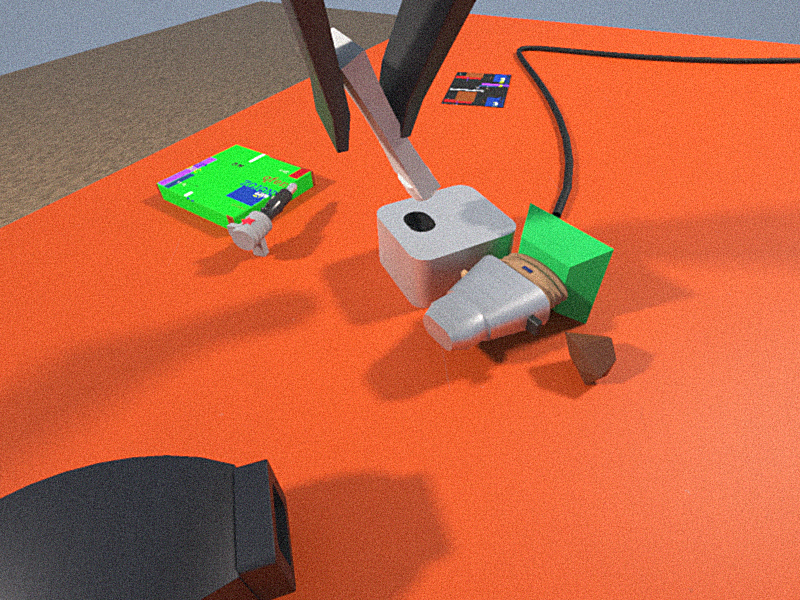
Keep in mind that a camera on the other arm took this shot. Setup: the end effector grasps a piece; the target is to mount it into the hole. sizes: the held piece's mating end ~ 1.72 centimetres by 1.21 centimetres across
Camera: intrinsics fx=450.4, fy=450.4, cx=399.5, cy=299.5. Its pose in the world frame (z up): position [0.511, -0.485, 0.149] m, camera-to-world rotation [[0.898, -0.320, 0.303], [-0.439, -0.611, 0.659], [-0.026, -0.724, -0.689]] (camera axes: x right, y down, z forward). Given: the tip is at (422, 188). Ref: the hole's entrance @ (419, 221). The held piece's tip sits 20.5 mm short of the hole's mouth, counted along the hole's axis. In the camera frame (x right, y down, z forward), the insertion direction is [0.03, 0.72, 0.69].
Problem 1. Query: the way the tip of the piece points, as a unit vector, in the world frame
[0.48, 0.03, -0.88]

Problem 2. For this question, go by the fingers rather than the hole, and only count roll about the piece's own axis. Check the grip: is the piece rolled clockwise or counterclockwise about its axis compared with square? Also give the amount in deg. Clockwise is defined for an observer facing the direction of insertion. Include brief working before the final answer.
Across its tip, its midline runs from (412, 196) to (432, 179)
Square in the fingers, that would run from (412, 196) to (432, 179)
So it's rolled about 0°
Final answer: 0 degrees

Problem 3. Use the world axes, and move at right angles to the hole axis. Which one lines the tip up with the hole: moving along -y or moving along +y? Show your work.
Move right ≈ -1.3 mm, along [0.88, -0.47, 0.00]
Move farther from the camera ≈ 4.9 mm, along [0.47, 0.88, 0.00]
y: -1.3 × -0.47 + 4.9 × 0.88 = 4.9 mm
Final answer: +y

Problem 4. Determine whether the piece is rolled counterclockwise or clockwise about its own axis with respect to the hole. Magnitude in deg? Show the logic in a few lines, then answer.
Across its tip, its midline runs from (412, 196) to (432, 179)
Matched to the hole, that would run from (412, 196) to (432, 179)
So it's rolled about 0°
Final answer: 0 degrees

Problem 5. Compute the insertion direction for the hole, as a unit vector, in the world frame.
[0.00, 0.00, -1.00]

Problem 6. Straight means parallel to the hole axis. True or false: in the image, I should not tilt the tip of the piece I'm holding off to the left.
False

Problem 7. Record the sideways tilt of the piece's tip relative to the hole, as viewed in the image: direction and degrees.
Right, 24°

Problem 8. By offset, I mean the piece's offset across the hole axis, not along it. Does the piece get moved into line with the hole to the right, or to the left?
left

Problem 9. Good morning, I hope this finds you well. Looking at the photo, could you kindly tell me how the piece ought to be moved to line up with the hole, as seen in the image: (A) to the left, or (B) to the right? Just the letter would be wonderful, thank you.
A

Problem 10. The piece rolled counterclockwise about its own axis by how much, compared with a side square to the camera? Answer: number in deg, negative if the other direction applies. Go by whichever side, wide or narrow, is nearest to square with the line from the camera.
9

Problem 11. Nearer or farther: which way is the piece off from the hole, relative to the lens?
Nearer

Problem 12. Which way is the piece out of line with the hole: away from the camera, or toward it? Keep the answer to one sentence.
It is out of line toward the camera.

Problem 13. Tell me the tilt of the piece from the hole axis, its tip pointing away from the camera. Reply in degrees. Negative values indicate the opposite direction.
16

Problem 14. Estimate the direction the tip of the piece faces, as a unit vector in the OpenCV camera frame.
[0.44, 0.47, 0.77]

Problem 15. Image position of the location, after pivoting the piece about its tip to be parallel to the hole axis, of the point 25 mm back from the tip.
(423, 131)

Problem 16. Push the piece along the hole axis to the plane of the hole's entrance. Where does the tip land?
(422, 227)
